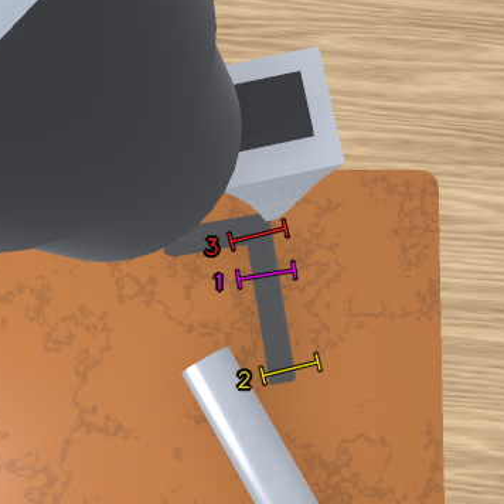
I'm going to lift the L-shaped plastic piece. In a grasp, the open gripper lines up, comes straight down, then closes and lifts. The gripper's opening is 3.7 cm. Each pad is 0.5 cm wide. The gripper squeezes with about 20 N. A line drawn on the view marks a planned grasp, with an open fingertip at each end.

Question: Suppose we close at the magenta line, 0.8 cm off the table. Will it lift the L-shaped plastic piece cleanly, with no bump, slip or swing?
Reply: Yes.
